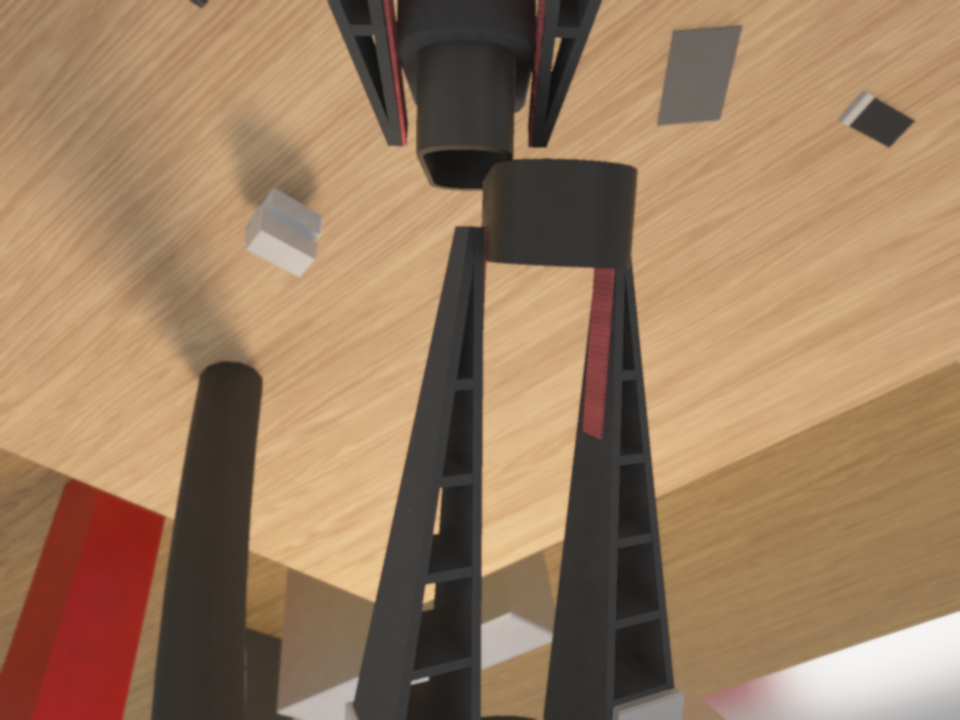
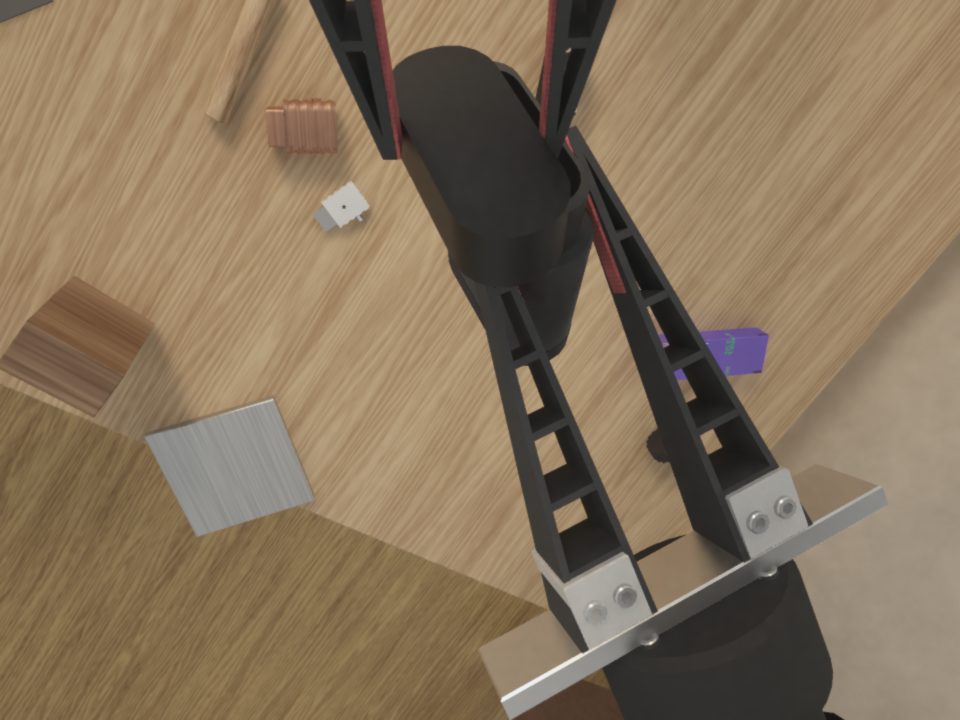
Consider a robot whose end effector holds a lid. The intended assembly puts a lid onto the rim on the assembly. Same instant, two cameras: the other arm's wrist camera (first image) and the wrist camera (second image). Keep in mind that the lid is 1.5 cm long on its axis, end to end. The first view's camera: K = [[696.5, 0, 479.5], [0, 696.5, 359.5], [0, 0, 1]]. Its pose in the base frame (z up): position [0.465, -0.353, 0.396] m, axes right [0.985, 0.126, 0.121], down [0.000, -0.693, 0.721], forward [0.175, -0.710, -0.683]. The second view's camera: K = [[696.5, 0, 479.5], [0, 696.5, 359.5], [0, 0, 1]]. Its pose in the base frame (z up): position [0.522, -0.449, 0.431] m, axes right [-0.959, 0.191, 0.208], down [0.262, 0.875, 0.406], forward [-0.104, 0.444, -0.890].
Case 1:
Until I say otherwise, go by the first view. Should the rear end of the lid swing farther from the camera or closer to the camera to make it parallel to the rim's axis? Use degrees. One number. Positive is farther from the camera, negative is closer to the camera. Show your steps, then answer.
Leading end at (550, 175)
10 mm back along its center line: (547, 233)
If it were straight, that would be at (549, 233)
The difference has a component of 0.6 px farther from the camera
At about 0.67 px/mm, that's 0.6 / 0.67 = 0.9 mm
Its rear end leans asin(0.9 / 10) = 5° that way, so its leading end points closer to the camera
So: -5
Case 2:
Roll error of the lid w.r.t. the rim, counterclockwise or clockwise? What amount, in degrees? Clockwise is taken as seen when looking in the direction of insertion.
3° clockwise
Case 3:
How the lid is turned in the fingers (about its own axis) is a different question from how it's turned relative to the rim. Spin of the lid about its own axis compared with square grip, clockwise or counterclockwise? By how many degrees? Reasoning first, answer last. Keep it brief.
Across its leading end, its midline runs from (487, 172) to (613, 178)
Square in the fingers, that would run from (494, 170) to (602, 180)
So it's rolled about 23° counterclockwise
So: 23° counterclockwise
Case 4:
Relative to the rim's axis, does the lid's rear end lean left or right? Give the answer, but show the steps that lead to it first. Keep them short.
Leading end at (550, 175)
10 mm back along its center line: (547, 233)
If it were straight, that would be at (549, 233)
The difference has a component of 1.8 px left
At about 5.63 px/mm, that's 1.8 / 5.63 = 0.3 mm
Its rear end leans asin(0.3 / 10) = 2° that way, so its leading end points right
So: left
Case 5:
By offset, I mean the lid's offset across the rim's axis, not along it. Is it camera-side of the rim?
Yes.
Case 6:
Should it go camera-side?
No.
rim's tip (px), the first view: (467, 172)
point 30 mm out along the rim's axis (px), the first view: (465, 329)
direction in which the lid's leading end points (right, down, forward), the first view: [0.04, -0.99, -0.16]
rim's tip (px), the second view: (517, 134)
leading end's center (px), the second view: (476, 189)
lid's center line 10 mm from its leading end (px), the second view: (475, 153)
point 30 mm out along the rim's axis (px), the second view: (524, 17)
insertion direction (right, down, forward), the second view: [0.01, 0.39, 0.92]
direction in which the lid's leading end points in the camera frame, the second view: [0.02, 0.47, 0.88]
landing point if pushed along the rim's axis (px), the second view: (476, 196)
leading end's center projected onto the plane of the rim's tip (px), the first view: (551, 162)
